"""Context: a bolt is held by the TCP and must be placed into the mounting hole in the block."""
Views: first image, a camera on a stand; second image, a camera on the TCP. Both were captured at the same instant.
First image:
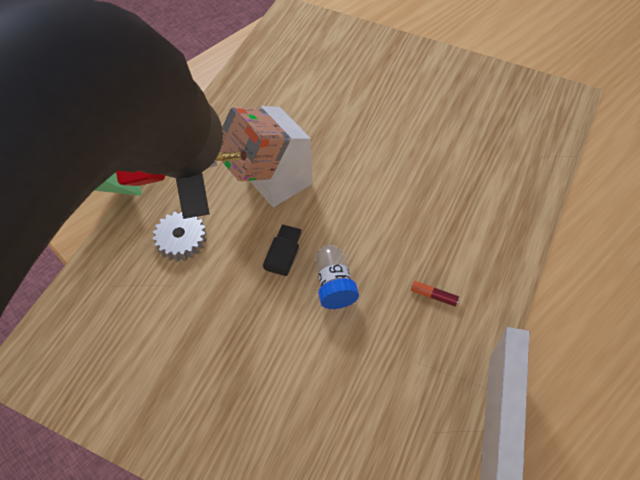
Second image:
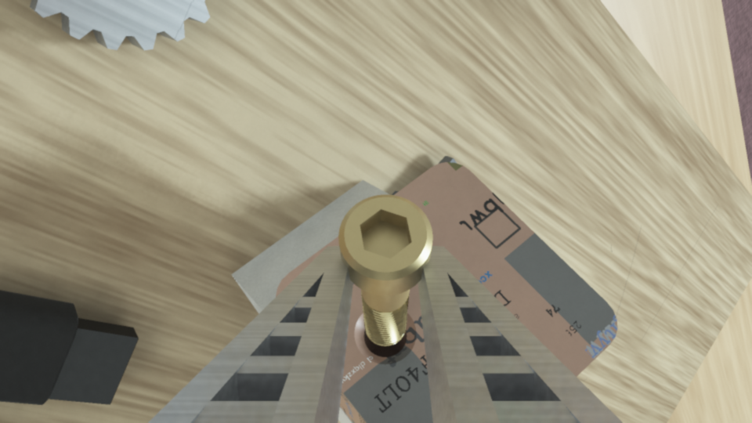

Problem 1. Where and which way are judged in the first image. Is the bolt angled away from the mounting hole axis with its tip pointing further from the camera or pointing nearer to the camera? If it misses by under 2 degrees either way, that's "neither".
neither
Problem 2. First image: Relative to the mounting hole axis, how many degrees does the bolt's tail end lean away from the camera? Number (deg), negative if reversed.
0
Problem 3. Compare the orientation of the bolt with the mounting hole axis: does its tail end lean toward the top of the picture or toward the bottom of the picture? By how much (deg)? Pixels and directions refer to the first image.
0 degrees
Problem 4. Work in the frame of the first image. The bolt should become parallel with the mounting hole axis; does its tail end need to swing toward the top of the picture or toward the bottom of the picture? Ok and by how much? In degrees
0 degrees
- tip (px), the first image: (238, 156)
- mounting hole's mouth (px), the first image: (242, 156)
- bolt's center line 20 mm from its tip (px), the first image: (221, 156)
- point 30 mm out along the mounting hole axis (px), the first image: (216, 156)
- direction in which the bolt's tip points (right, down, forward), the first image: [0.67, -0.11, 0.73]
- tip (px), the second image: (385, 326)
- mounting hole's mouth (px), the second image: (385, 333)
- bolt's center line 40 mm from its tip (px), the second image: (385, 239)
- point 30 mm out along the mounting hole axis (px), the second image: (385, 279)
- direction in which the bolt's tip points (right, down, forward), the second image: [0.00, 0.46, 0.89]
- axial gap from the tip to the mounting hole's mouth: 4.6 mm
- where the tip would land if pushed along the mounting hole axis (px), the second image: (385, 333)
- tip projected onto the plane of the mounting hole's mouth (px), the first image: (242, 156)
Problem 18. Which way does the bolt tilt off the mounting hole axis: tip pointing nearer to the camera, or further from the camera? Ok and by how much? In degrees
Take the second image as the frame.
0 degrees
